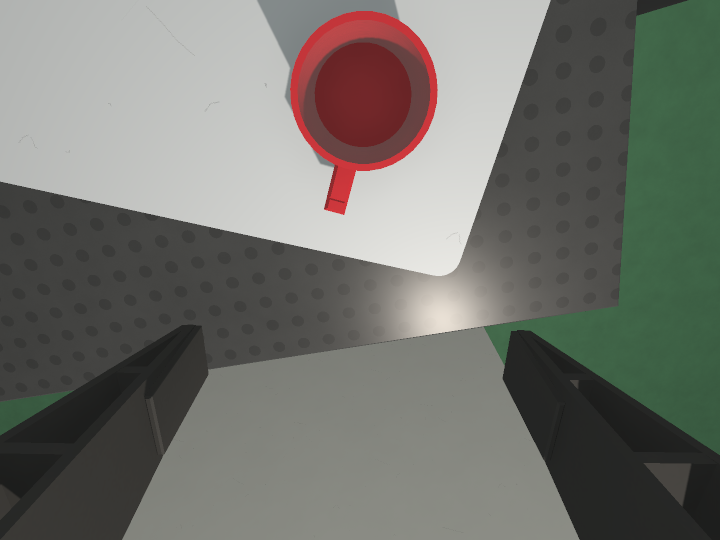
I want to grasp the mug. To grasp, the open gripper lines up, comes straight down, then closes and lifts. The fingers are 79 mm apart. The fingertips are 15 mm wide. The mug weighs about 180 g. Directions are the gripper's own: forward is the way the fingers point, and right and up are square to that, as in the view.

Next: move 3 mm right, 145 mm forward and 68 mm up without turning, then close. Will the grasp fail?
No.

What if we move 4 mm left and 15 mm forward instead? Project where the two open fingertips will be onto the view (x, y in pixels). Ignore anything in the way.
(210, 321) and (476, 325)

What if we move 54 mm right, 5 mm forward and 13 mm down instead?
(406, 382) and (680, 387)

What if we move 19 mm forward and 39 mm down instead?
(239, 415) and (470, 418)

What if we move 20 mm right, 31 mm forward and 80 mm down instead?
(304, 475) and (499, 478)
